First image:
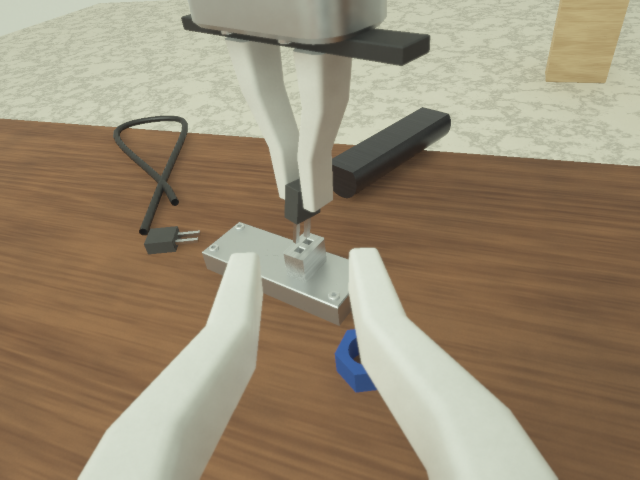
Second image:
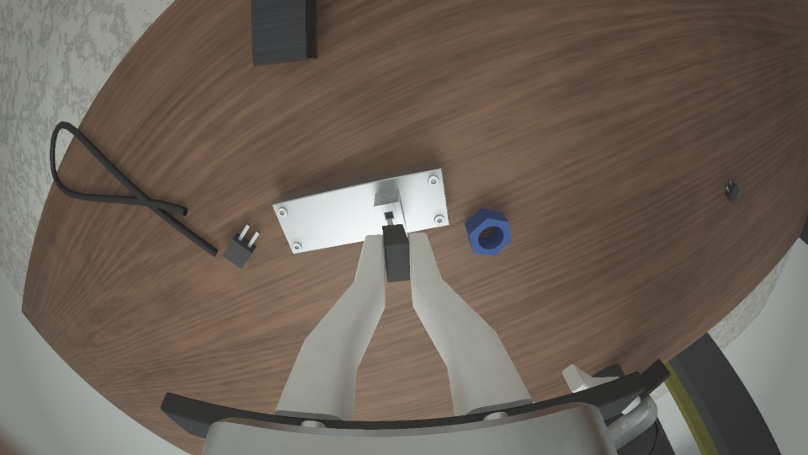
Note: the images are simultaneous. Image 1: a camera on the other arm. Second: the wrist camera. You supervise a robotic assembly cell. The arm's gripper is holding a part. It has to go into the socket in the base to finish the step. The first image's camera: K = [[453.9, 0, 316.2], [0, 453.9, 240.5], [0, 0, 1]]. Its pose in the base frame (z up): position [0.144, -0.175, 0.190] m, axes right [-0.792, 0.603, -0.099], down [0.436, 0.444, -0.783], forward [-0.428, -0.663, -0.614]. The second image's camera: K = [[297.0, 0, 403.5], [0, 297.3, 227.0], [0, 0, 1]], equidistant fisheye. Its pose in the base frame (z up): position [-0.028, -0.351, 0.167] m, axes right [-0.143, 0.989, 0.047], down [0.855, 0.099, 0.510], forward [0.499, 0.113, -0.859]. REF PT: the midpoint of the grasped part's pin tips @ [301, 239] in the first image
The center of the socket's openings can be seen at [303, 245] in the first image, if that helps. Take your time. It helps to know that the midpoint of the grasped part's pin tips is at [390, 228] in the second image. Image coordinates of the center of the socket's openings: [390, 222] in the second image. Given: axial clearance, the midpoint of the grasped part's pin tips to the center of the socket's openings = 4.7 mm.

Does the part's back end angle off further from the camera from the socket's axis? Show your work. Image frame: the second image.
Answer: Tip at [390, 228]
30 mm back along its center line: [397, 258]
If it were straight, that would be at [390, 266]
The difference has a component of 7.9 px nearer to the camera
At about 1.97 px/mm, that's 7.9 / 1.97 = 4.0 mm
Its back end leans asin(4.0 / 30) = 8° that way, so its tip points further from the camera
Answer: No
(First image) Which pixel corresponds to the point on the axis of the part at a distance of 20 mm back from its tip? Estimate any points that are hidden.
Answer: [302, 207]
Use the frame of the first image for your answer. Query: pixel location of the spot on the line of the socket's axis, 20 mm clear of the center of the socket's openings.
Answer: [299, 215]
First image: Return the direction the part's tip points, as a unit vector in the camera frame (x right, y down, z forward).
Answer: [-0.06, 0.81, 0.59]
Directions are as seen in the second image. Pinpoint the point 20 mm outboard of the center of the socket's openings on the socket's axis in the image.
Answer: [391, 245]
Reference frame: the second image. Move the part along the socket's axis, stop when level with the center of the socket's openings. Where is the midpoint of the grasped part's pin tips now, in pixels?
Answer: [390, 224]
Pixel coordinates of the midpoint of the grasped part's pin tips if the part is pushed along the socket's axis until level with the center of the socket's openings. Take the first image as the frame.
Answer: [302, 245]
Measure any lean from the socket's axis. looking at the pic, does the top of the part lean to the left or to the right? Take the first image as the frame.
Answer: right
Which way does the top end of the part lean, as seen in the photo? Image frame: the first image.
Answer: Right
